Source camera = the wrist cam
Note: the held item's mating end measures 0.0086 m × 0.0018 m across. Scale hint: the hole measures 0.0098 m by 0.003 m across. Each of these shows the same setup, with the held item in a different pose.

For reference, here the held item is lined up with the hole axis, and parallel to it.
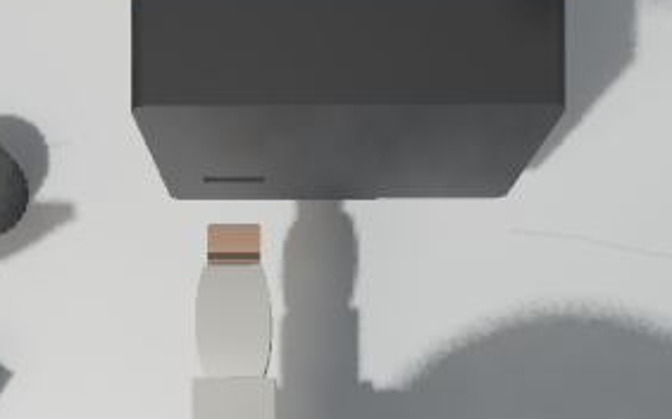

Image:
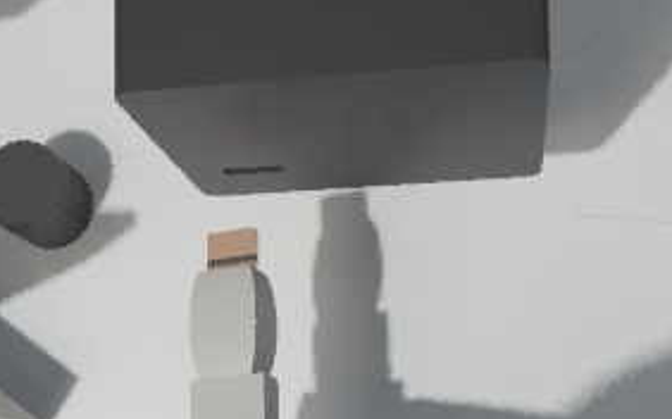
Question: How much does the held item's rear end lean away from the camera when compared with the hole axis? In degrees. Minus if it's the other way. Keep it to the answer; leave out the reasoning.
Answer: -4
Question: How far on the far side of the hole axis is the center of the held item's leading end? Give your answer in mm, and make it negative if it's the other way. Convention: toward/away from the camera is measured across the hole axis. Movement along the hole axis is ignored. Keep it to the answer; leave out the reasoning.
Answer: 4
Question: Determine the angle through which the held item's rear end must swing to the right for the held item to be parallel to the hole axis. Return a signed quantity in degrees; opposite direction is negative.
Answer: 0
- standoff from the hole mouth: 9 mm

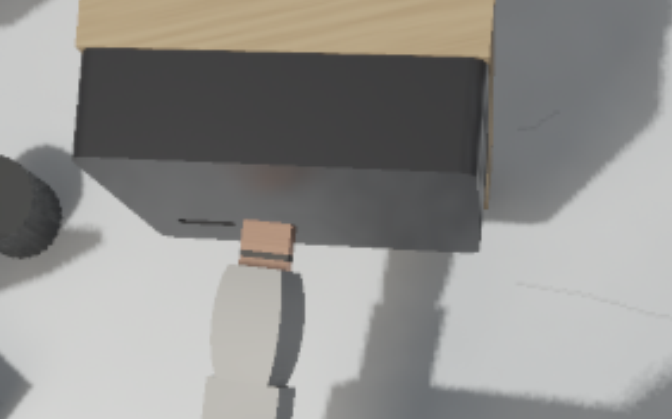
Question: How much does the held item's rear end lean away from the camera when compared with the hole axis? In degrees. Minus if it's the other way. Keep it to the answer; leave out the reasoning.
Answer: 10
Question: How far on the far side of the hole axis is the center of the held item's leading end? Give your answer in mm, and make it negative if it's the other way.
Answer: -19
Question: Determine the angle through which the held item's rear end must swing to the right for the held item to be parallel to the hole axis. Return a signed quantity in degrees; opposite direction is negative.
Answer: 1
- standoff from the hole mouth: 3 mm

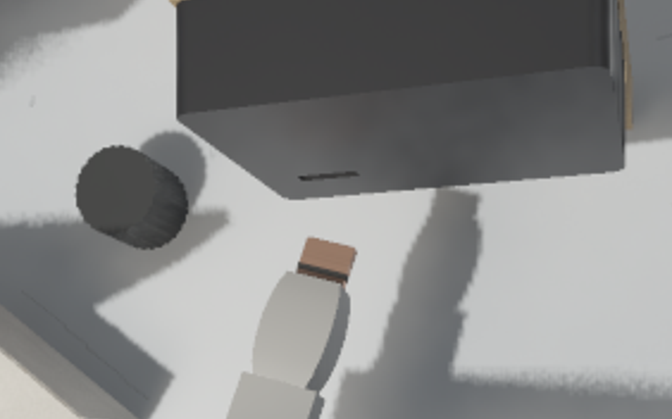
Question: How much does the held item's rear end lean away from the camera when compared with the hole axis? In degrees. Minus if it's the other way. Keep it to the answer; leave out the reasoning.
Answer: -4
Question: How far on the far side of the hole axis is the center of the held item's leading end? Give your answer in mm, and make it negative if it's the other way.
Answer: 2
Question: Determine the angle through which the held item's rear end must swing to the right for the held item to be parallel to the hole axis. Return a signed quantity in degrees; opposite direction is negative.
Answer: 19
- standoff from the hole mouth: 11 mm

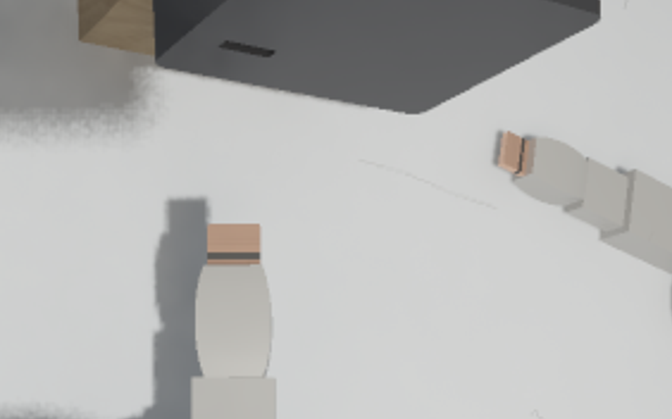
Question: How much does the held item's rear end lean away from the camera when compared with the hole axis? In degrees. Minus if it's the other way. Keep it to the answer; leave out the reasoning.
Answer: 2
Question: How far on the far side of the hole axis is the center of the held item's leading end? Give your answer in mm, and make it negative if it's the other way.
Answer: -2
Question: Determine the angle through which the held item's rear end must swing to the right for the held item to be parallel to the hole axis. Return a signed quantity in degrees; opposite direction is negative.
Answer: 3
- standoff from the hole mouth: 30 mm

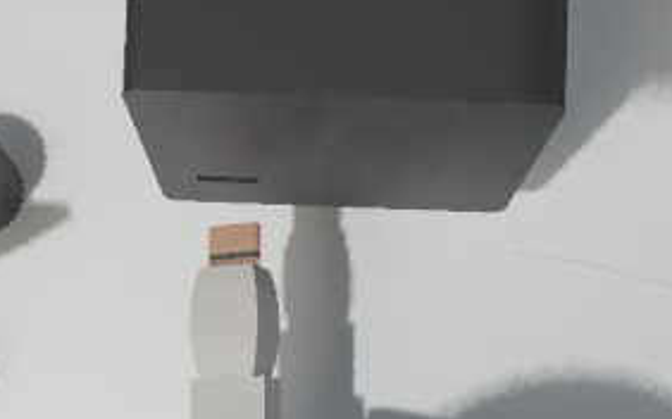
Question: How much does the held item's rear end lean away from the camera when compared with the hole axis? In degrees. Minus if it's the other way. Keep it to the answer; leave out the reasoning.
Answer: 2
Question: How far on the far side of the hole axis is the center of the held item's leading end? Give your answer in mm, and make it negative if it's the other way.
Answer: 3
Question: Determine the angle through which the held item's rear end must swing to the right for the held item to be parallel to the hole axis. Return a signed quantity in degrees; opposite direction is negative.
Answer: -3
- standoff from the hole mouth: 6 mm

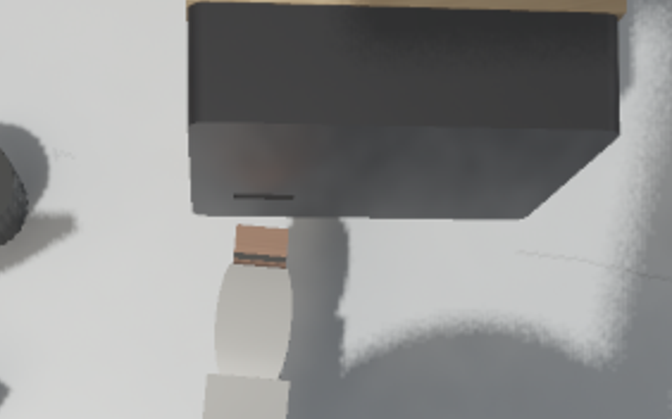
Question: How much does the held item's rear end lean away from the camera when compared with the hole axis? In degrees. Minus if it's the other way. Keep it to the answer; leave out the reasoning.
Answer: -1
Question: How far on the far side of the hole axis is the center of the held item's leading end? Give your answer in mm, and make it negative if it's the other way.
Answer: 3
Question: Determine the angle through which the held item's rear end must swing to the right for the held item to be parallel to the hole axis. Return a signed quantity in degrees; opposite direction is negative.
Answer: 6
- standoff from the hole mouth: 4 mm

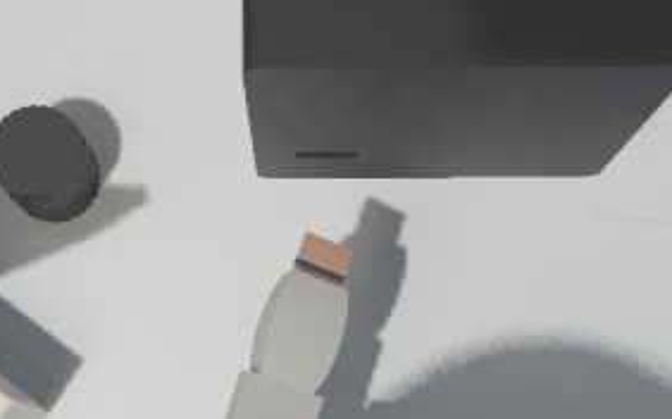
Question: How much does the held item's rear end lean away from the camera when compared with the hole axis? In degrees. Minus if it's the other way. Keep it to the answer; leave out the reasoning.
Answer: -2
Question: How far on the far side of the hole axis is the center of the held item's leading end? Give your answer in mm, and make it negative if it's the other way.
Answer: 6
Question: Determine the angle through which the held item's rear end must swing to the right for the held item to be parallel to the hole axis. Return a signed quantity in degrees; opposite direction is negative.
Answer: 18
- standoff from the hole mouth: 12 mm
